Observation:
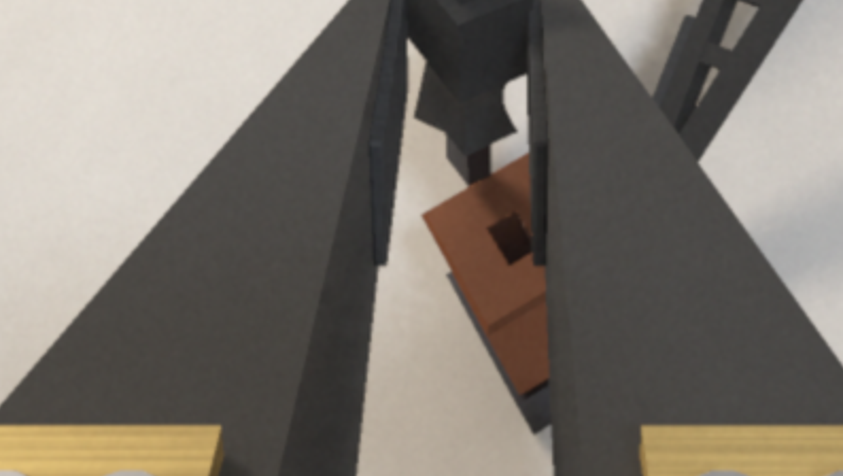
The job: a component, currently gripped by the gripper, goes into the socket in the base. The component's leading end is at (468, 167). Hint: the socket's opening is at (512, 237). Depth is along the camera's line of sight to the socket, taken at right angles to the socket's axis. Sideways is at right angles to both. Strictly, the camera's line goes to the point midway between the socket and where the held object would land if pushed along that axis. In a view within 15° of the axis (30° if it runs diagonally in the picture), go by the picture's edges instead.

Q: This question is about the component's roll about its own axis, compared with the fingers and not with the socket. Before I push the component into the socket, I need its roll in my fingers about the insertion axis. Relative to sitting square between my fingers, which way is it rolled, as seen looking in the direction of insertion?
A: Counterclockwise
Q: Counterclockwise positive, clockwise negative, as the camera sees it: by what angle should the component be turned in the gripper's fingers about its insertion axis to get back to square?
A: -31°
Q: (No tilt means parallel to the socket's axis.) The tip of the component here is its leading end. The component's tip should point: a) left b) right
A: b
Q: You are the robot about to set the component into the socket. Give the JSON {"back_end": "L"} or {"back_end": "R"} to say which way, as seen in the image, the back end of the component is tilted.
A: {"back_end": "R"}
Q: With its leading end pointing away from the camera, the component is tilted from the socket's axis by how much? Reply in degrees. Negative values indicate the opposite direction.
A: -1
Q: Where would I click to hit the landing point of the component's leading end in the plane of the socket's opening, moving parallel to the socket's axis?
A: (473, 178)
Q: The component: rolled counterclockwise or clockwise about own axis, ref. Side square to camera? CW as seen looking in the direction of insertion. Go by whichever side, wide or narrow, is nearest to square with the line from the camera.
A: counterclockwise
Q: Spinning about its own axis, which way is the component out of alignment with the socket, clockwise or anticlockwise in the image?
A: It's out anticlockwise.
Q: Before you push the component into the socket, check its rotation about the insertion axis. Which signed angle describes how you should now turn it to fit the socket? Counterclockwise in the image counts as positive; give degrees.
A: -6°
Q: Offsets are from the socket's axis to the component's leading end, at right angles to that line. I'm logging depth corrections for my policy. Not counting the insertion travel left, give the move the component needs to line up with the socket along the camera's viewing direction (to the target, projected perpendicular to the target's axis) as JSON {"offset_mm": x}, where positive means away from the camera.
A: {"offset_mm": -12.8}
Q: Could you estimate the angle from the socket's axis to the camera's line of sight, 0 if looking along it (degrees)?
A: 34 degrees
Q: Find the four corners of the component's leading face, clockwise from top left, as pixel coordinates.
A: (446, 158), (469, 148), (491, 176), (468, 187)
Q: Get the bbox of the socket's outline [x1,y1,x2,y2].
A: [486, 210, 538, 265]
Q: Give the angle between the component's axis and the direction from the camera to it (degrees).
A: 41 degrees
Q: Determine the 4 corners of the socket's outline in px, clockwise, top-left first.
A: (486, 228), (516, 210), (538, 248), (509, 265)
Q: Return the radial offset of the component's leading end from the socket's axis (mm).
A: 12.9 mm
